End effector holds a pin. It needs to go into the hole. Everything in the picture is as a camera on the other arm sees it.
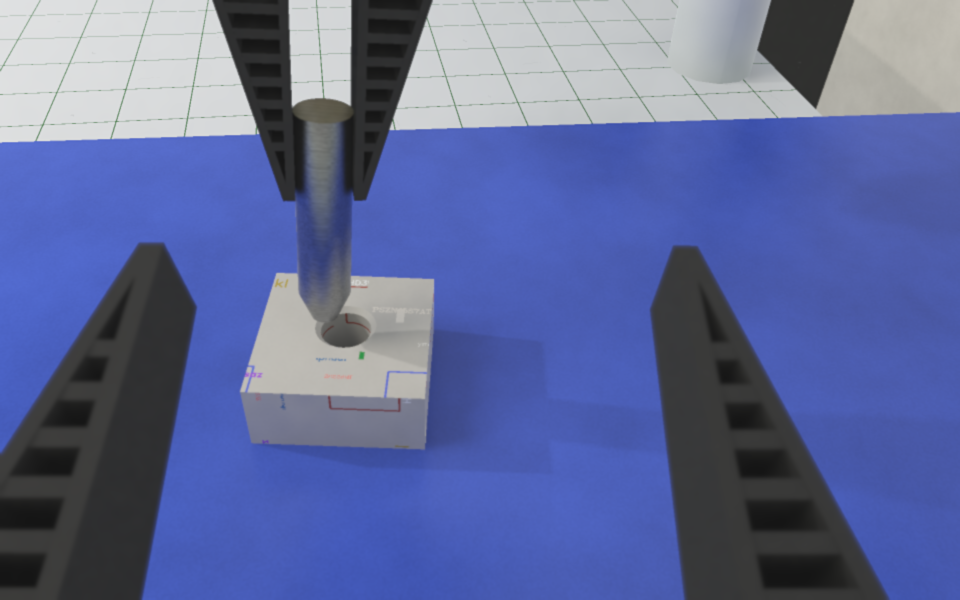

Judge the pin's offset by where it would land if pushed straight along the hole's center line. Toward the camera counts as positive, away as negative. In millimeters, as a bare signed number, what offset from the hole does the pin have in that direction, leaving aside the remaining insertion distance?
2.8

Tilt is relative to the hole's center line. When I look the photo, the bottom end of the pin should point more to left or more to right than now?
right

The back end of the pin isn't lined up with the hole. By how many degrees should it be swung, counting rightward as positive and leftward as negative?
-4.3°

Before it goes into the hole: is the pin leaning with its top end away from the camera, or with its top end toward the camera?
away

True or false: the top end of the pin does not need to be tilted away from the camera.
True

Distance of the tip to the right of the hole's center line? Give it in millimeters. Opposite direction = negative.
-5.3

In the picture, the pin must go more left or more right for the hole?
More right
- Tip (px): (324, 314)
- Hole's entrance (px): (345, 326)
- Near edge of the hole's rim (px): (347, 343)
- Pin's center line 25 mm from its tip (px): (324, 235)
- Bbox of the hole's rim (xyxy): [320, 309, 371, 344]
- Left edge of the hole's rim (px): (320, 328)
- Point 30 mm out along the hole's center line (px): (338, 240)
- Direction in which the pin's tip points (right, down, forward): [-0.10, 0.80, 0.59]
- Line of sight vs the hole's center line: 46.8 degrees
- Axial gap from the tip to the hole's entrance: 7.8 mm
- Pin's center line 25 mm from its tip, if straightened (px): (316, 240)
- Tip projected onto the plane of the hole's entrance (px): (327, 335)
